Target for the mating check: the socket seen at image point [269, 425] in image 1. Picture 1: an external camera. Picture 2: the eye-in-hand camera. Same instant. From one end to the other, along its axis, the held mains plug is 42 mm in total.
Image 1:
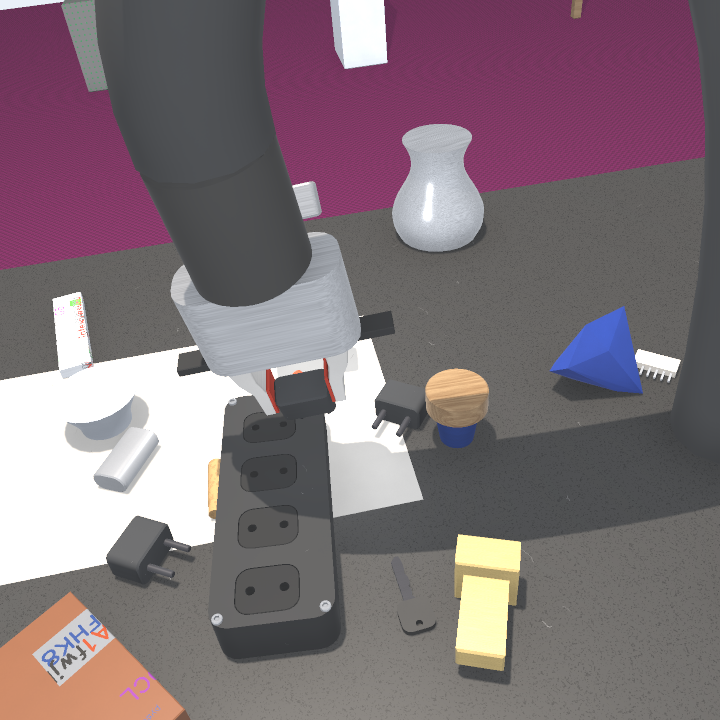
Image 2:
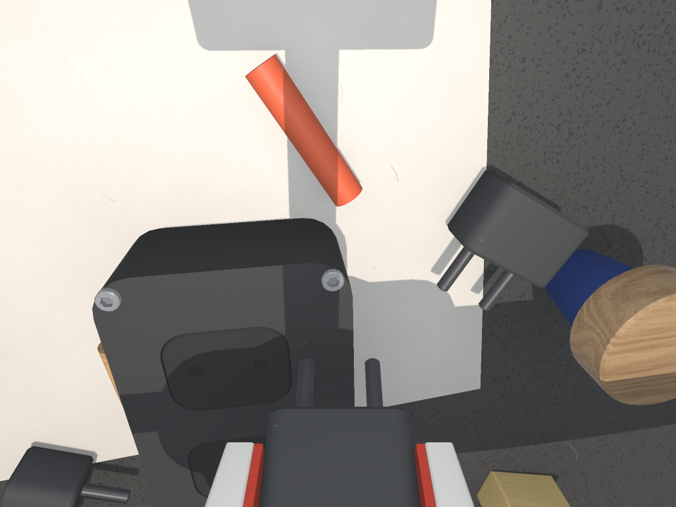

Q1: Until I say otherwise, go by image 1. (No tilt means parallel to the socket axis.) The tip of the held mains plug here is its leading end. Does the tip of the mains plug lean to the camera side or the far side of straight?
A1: It leans to the far side, by 19°.
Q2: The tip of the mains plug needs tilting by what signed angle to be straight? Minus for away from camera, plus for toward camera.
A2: +19°
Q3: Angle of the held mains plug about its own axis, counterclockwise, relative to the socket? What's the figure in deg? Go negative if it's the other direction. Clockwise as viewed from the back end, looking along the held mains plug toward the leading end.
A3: 0
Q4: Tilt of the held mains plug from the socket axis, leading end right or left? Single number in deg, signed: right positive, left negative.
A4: 10
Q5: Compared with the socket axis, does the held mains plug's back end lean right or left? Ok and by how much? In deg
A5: left, 10 degrees
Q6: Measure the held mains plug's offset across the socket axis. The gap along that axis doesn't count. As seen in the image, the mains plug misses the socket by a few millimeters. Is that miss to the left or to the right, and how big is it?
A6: To the right, 32.3 mm
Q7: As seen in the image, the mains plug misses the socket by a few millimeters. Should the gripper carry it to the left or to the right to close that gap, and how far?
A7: To the left, 32.3 mm
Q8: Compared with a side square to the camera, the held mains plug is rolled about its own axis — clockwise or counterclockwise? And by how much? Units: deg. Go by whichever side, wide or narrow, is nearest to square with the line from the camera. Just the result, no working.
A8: clockwise, 20 degrees
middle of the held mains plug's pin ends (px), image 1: [315, 413]
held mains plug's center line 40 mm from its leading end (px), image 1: [301, 387]
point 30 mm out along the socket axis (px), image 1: [262, 393]
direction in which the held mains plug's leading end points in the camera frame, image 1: [0.17, 0.49, 0.86]
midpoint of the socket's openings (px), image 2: [228, 370]
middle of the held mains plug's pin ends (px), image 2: [339, 361]
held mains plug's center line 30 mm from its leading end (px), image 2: [339, 472]
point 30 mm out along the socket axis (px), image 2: [215, 458]
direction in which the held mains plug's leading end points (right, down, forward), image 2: [0.00, -0.72, 0.70]
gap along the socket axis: 3.8 mm
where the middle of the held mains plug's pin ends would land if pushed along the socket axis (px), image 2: [337, 352]
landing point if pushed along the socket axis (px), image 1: [316, 417]
